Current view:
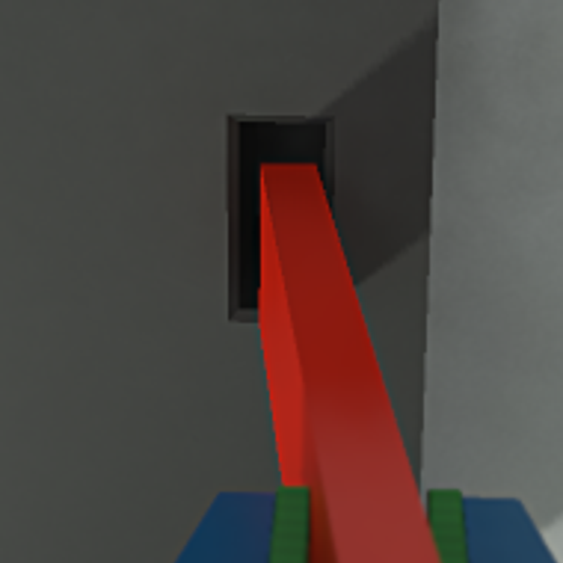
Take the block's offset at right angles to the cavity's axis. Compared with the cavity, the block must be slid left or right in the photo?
Left

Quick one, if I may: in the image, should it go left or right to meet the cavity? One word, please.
left

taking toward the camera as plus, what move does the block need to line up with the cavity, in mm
+2 mm

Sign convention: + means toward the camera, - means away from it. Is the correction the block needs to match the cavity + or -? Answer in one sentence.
The correction is +.

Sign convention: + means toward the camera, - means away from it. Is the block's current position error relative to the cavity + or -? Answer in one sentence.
The error is -.

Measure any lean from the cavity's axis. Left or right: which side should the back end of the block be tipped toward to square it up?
Left

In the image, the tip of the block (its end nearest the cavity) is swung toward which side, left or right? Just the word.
left

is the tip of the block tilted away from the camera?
yes

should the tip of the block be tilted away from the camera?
no

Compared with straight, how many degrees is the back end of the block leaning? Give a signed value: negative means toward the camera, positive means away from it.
-4.6°
